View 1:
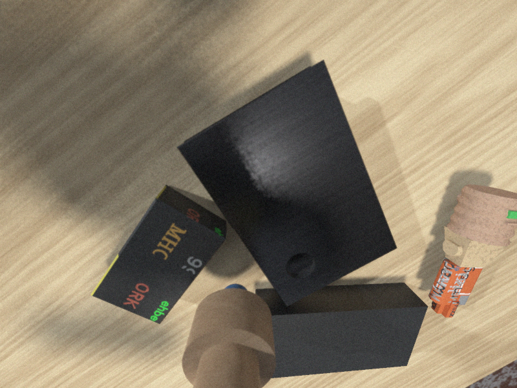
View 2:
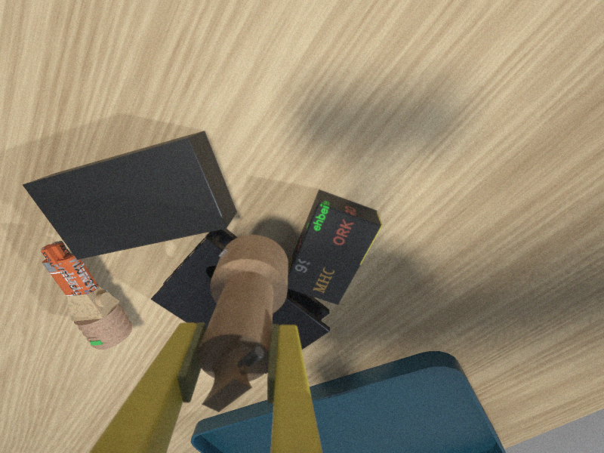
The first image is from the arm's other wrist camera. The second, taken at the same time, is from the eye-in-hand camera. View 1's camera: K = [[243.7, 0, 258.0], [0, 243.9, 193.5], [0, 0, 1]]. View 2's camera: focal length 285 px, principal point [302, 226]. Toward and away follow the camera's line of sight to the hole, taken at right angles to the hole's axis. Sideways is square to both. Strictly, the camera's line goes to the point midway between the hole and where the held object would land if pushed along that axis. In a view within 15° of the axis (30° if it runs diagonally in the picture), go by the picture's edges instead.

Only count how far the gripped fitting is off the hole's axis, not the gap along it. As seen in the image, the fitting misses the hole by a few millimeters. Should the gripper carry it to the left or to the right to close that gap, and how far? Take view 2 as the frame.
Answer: To the left, 13.8 mm

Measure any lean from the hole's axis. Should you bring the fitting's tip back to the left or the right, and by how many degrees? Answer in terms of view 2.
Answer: The right, 5°

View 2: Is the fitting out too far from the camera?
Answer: No
